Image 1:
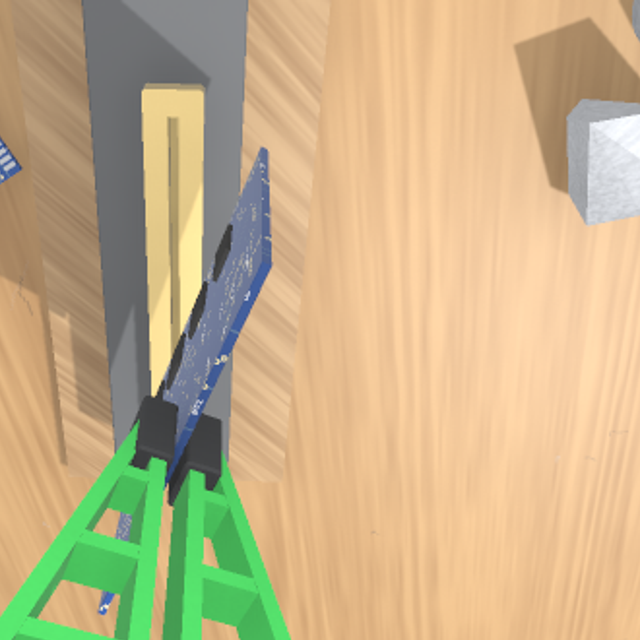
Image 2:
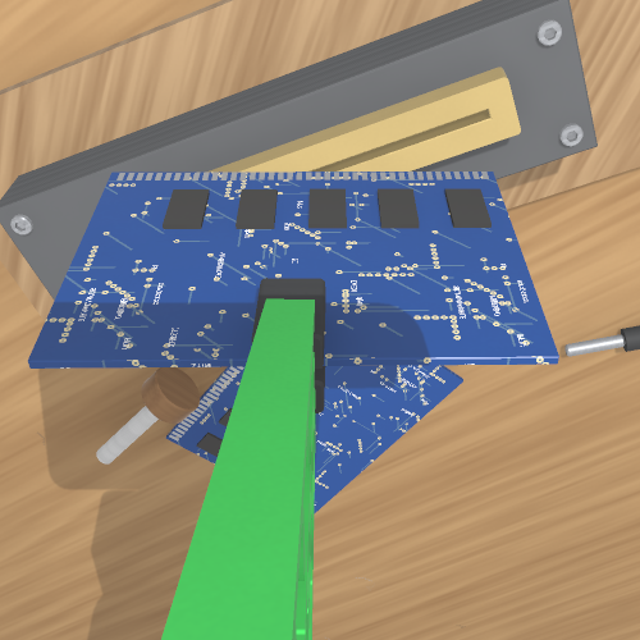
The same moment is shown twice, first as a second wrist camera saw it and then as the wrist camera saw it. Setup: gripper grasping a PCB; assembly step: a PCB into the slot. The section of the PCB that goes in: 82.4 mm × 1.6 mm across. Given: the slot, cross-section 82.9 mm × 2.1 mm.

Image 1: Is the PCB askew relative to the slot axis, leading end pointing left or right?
Right
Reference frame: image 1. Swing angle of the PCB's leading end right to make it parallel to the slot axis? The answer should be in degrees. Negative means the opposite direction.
-2
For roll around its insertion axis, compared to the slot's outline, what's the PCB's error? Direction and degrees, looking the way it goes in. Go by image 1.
Clockwise 21°
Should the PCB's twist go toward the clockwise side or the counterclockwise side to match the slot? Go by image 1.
counterclockwise
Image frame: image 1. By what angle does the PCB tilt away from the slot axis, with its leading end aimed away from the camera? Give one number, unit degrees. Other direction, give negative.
-1
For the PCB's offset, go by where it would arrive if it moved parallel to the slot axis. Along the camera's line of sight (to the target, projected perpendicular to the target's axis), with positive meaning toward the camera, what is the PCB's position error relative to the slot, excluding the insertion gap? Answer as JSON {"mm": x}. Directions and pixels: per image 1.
{"mm": 0.7}
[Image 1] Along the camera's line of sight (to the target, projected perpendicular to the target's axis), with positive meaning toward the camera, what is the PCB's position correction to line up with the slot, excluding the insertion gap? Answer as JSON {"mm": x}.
{"mm": -0.7}
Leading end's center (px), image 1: [194, 310]
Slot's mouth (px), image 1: [174, 292]
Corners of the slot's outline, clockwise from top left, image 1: [168, 124], [177, 125], [179, 421], [172, 421]
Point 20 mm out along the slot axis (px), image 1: [170, 327]
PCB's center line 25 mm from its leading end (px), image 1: [186, 361]
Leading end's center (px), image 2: [303, 174]
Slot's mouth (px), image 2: [315, 174]
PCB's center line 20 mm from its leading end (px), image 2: [301, 221]
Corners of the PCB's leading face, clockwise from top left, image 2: [120, 171], [484, 170], [483, 177], [122, 178]
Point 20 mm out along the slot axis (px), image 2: [312, 214]
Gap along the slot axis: 11.1 mm
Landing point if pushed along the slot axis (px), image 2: [305, 154]
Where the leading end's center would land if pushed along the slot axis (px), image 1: [196, 292]
